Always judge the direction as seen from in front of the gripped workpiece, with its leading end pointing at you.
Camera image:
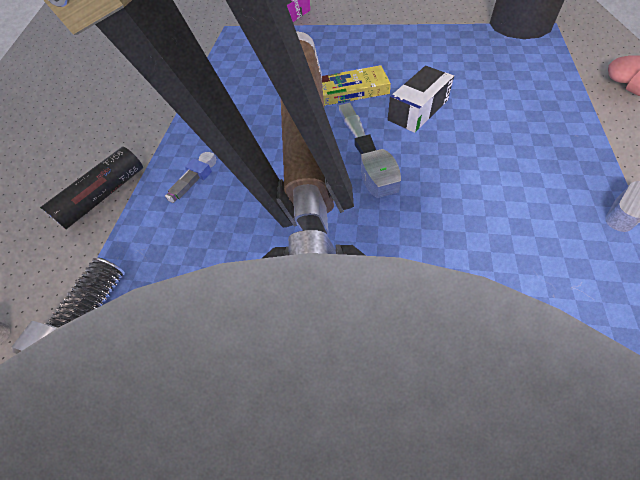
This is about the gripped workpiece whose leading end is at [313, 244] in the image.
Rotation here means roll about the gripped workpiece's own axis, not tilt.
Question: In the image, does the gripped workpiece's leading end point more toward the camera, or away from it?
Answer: Away
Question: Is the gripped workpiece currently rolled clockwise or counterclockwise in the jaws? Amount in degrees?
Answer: Clockwise, 14°
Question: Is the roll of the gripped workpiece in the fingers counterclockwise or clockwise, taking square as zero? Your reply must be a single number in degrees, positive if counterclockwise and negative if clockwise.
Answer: -14
